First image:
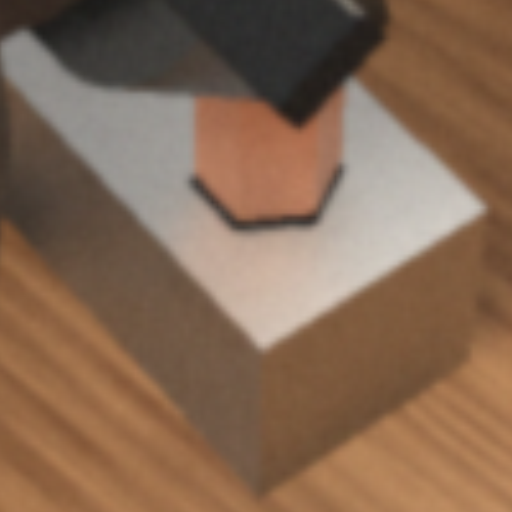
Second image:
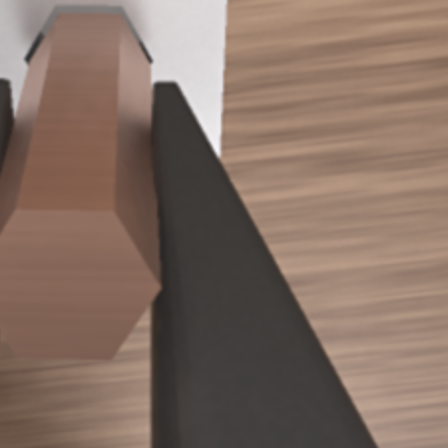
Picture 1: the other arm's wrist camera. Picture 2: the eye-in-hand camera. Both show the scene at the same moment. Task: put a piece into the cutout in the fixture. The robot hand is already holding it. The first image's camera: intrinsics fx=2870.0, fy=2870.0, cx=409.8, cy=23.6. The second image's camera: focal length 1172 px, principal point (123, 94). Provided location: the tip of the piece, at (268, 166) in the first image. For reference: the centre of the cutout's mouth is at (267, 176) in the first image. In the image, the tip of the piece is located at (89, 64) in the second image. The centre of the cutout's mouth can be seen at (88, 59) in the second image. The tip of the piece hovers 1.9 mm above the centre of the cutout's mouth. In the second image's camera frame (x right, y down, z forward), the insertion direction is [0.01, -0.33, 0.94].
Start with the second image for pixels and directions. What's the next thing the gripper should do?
It's lined up and straight, so guide it straight in.
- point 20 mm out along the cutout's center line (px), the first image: (269, 58)
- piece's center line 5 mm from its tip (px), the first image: (269, 138)
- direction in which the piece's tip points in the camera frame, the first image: [-0.05, 0.67, 0.74]
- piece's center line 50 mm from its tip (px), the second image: (71, 225)
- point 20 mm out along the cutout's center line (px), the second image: (82, 109)
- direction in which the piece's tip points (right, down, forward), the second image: [0.01, -0.33, 0.94]
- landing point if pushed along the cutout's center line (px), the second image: (90, 60)
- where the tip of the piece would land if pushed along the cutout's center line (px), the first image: (268, 177)
